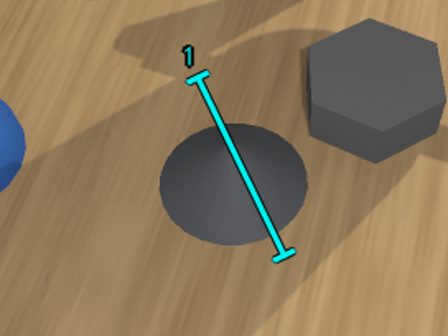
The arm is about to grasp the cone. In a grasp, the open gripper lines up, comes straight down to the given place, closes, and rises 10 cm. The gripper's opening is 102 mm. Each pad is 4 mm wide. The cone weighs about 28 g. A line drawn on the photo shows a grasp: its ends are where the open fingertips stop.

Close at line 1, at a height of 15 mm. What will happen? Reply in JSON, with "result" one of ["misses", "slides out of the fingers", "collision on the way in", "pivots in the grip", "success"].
{"result": "slides out of the fingers"}
